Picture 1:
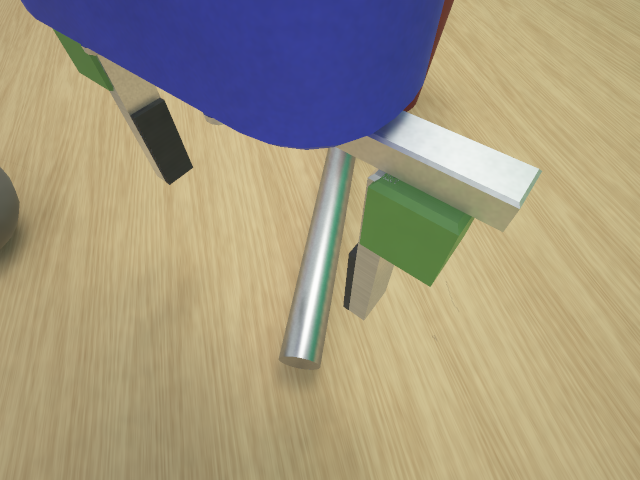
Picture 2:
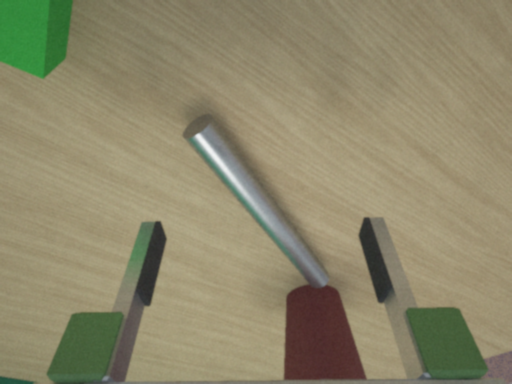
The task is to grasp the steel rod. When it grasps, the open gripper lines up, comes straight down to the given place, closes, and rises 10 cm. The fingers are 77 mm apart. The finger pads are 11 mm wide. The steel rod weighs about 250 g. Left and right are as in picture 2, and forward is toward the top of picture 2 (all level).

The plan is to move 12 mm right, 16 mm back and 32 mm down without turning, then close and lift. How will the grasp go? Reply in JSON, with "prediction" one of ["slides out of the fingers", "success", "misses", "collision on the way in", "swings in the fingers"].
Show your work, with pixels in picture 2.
Open fingertips: (208, 199) and (362, 196)
Their height above the table: 22 mm
Way in: clear.
Between the pads: nothing. They close 6 mm short of it.
Answer: {"prediction": "misses"}
